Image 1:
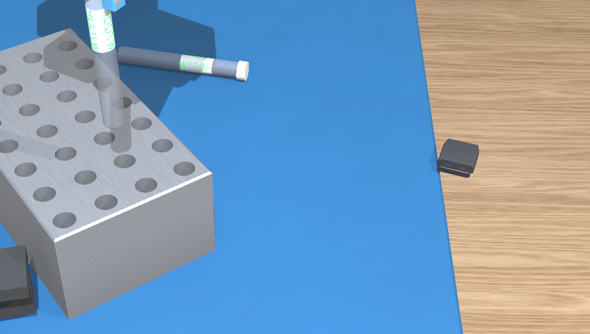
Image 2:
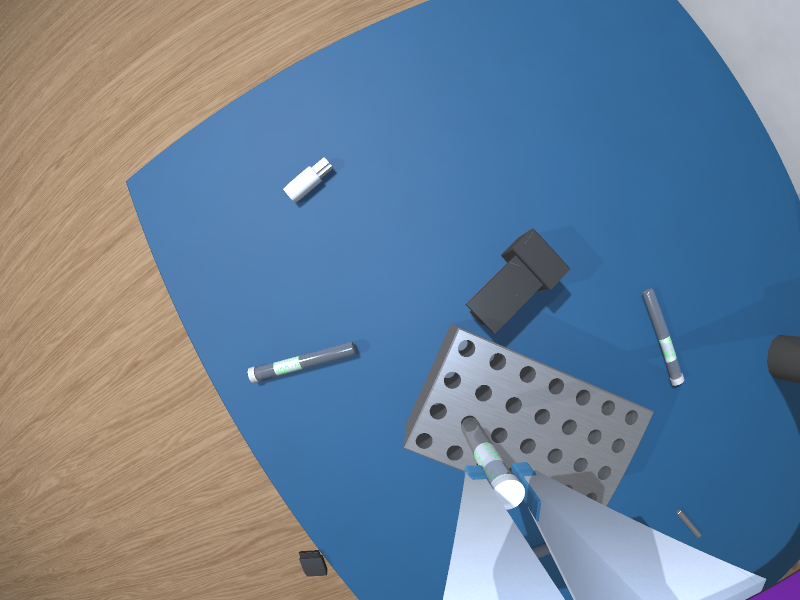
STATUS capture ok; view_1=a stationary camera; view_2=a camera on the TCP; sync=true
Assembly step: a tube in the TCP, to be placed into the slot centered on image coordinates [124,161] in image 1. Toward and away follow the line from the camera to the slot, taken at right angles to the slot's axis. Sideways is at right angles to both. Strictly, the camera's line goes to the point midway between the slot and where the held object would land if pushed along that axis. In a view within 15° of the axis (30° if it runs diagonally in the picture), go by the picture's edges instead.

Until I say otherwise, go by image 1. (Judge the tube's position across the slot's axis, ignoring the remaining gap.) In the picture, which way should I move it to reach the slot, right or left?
right
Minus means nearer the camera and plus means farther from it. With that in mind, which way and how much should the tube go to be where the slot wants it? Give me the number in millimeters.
+10 mm
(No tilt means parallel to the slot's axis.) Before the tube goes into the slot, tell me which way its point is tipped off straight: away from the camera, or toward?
Toward
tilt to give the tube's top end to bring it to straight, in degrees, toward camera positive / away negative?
+2°
